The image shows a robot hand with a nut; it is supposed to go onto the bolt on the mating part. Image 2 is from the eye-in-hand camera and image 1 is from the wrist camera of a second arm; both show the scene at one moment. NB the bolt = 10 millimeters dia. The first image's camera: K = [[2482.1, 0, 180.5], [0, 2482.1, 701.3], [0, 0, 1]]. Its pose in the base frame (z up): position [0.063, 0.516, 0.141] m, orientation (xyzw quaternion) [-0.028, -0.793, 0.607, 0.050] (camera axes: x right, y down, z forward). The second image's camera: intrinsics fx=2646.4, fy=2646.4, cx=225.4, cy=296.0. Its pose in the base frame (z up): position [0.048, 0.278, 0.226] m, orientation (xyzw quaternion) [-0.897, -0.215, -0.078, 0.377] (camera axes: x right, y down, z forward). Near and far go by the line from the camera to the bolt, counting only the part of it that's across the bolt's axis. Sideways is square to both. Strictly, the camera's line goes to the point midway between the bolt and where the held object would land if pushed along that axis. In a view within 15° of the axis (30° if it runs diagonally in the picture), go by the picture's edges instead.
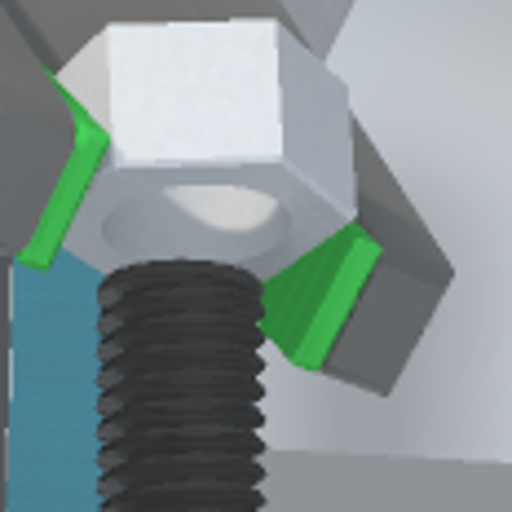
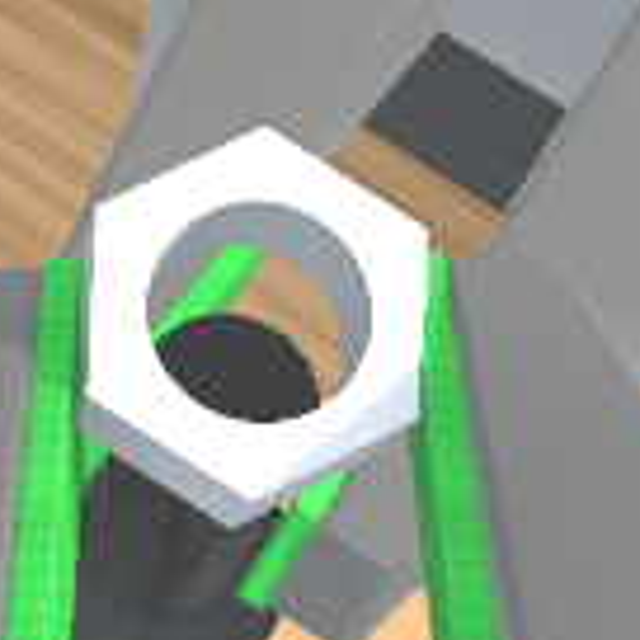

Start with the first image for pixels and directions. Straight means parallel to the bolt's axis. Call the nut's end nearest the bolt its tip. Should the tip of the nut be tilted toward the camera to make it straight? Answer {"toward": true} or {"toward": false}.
{"toward": false}
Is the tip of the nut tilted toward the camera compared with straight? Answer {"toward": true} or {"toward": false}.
{"toward": true}
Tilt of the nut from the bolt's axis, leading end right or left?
right
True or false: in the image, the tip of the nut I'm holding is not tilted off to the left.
True
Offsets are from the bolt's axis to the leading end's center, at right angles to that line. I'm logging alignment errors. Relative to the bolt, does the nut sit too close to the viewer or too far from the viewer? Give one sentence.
It sits too close to the viewer.
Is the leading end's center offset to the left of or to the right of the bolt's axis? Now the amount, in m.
right, 0.0009 m
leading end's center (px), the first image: (196, 227)
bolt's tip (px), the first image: (180, 284)
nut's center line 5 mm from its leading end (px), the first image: (192, 147)
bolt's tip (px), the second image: (228, 398)
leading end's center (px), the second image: (236, 349)
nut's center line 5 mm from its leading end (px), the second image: (249, 327)
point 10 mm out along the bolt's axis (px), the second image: (258, 334)
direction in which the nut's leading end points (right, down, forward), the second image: [-0.13, 0.24, 0.96]
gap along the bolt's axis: 0.0029 m
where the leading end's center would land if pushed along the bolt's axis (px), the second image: (227, 368)
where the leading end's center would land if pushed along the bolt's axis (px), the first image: (196, 276)
